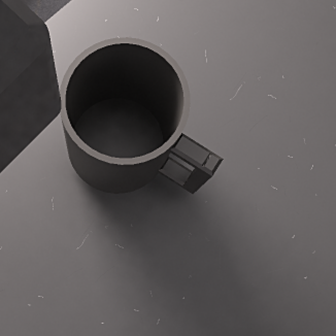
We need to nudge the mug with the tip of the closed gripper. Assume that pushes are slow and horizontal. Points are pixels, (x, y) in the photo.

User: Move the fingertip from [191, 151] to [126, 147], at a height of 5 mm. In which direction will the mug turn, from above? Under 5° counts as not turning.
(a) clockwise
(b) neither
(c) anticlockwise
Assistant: b
